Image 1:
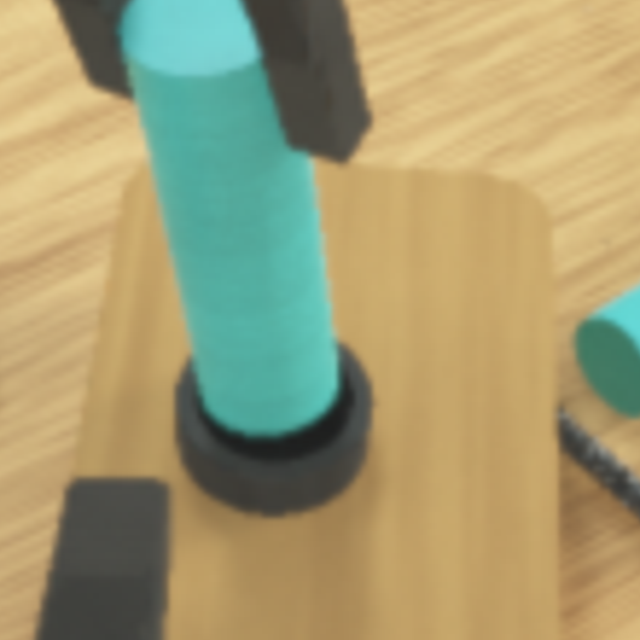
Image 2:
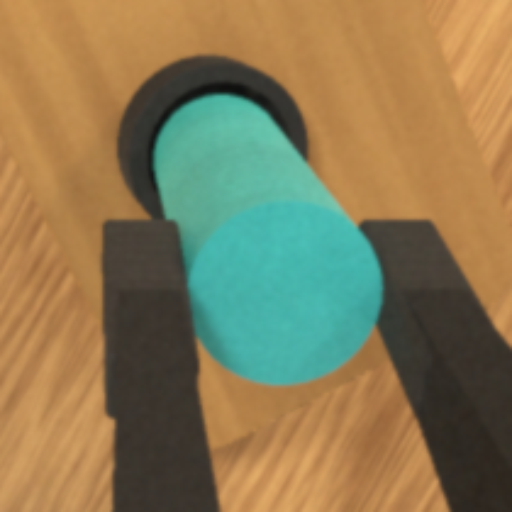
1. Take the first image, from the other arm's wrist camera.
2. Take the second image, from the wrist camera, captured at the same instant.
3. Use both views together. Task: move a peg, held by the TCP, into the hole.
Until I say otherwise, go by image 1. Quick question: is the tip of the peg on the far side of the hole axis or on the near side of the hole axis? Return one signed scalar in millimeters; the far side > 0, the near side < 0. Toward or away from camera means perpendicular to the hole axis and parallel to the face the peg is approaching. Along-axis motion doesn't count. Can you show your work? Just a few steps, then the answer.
Image 1: leading end at (269, 379), hole at (274, 396)
Image 2: leading end at (219, 159), hole at (219, 155)
Let g be the gap along the axis, d the offset away from image 1's camera, and s the offset to the right in image 1
s ≈ -0.8 mm
In image 1 it looks 2.3 mm out along the axis: 0.59 g + 0.81 d = 2.3
In image 2 it looks 0.3 mm out along the axis: 0.33 g - 0.86 d + 0.38 s = 0.3
Solving: g = 3.2 mm, d = 0.5 mm
Final answer: 0.5
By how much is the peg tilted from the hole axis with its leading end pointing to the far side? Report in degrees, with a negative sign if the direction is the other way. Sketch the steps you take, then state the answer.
Leading end at (269, 379)
50 mm back along its center line: (223, 113)
If it were straight, that would be at (281, 131)
The difference has a component of 18.6 px to the far side
At about 5.89 px/mm, that's 18.6 / 5.89 = 3.2 mm
Its back end leans asin(3.2 / 50) = 4° that way, so its leading end points to the near side
Final answer: -4
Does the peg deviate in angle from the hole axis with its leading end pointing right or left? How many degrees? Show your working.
Leading end at (269, 379)
50 mm back along its center line: (223, 113)
If it were straight, that would be at (281, 131)
The difference has a component of 59.2 px left
At about 8.24 px/mm, that's 59.2 / 8.24 = 7.2 mm
Its back end leans asin(7.2 / 50) = 8° that way, so its leading end points right
Final answer: Right, 8°
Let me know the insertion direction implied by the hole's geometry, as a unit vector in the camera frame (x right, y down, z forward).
[-0.01, 0.56, 0.83]
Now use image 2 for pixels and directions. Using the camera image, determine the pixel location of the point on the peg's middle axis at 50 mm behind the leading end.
(265, 254)
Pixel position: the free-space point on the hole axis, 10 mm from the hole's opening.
(237, 169)
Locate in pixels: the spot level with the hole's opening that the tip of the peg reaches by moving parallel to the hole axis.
(214, 155)
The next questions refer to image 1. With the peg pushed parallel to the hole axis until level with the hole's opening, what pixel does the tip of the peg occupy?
(268, 393)
